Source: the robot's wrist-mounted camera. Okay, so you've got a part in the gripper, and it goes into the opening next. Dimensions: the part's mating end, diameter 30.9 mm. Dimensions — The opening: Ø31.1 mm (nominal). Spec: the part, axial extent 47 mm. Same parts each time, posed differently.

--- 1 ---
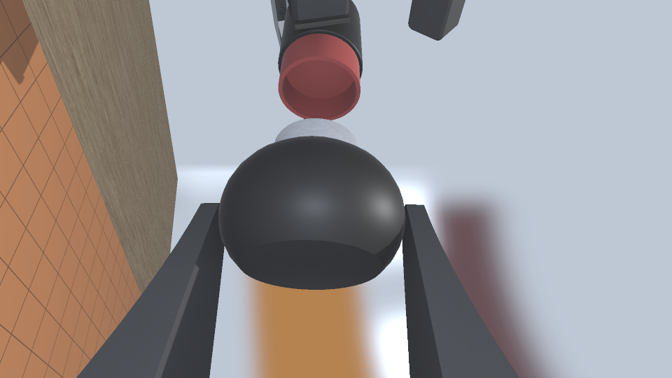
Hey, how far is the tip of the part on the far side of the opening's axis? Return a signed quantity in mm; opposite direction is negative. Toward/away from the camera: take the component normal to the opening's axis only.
0.0

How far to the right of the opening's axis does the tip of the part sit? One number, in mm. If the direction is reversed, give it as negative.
0.0

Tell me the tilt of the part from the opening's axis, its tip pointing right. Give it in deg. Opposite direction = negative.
0

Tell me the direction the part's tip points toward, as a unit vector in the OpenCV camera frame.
[0.01, -0.84, 0.54]

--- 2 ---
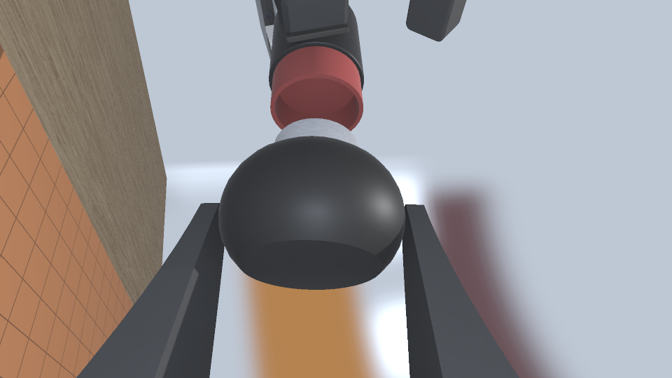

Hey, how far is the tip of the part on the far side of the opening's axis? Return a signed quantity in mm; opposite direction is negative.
6.6

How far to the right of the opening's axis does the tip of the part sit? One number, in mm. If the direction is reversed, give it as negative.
-0.3

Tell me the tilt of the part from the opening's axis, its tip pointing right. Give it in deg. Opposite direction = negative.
3

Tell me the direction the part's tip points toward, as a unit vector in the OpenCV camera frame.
[0.01, -0.84, 0.54]

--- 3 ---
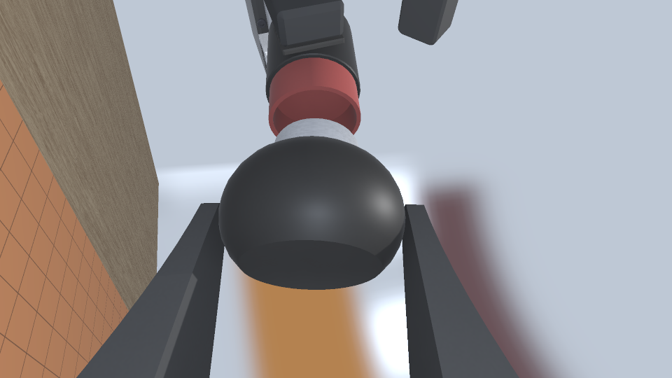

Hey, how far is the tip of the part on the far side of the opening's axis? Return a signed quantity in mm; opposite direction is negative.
3.9

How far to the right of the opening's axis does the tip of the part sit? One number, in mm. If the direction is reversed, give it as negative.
0.1

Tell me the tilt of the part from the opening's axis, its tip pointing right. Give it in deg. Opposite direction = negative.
5

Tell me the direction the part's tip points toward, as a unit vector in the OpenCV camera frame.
[0.01, -0.84, 0.54]

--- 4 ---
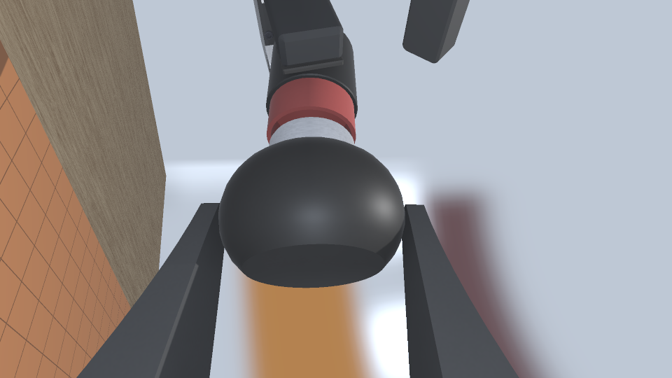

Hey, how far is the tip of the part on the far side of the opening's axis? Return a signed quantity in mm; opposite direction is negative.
-3.9

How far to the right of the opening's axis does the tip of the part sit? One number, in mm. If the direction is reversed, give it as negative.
0.2

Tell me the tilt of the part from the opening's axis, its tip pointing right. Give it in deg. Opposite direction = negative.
-2

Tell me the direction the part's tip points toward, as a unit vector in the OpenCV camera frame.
[-0.05, -0.86, 0.51]

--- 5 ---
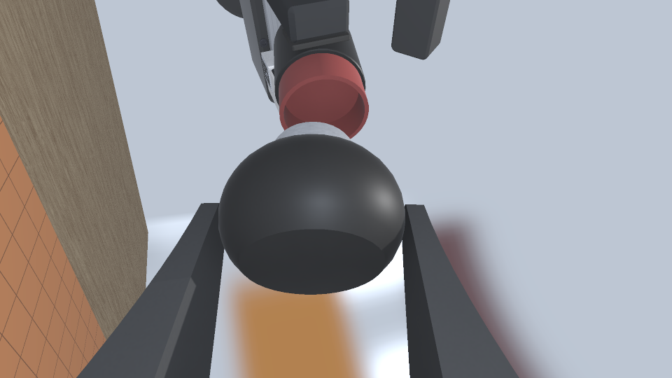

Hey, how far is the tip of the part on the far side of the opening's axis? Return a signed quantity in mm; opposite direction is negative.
7.0

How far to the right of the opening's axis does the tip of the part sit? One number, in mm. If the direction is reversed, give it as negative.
-6.1

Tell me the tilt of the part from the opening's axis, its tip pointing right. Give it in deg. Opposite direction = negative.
5

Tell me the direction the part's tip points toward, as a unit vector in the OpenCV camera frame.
[-0.04, -0.78, 0.62]
